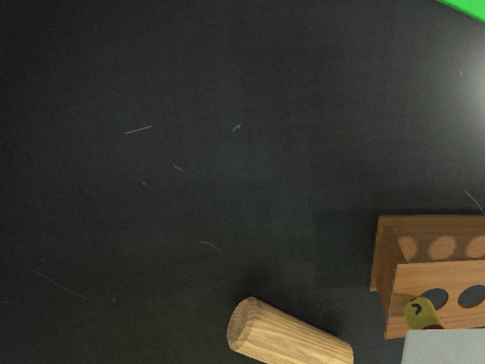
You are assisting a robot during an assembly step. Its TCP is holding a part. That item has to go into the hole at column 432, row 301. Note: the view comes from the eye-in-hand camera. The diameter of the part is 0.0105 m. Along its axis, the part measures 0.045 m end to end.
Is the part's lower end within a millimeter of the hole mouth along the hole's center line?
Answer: Yes

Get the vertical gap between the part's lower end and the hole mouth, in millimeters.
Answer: 1 mm

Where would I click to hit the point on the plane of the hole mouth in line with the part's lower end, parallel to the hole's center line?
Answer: (416, 306)

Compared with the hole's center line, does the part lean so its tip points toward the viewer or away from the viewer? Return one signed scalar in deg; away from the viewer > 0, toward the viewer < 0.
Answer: +9.7

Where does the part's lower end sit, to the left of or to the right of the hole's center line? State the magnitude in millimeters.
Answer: Left, 6 mm
